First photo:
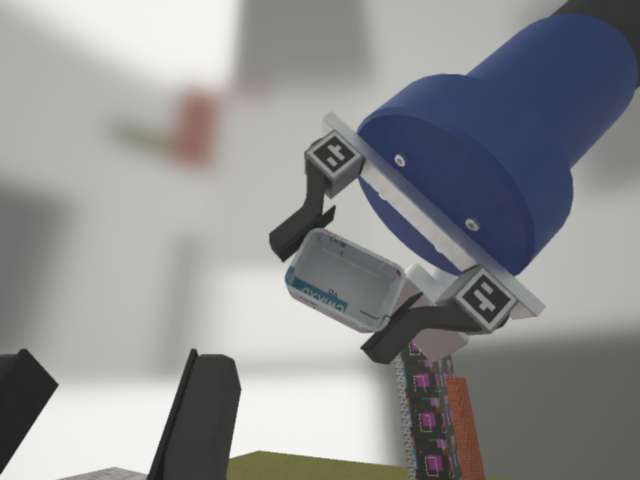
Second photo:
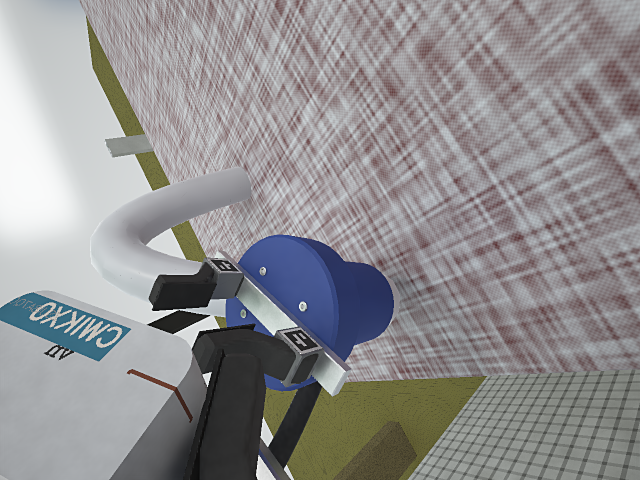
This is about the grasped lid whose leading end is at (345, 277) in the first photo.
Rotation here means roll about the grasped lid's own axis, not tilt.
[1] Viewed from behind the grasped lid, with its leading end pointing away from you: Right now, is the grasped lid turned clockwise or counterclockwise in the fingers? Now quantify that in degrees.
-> Clockwise, 20.9 degrees
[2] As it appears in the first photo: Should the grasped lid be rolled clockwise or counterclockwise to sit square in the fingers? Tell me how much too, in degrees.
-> Clockwise, 20.9 degrees
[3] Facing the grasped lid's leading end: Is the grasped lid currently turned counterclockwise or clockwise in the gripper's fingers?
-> Counterclockwise
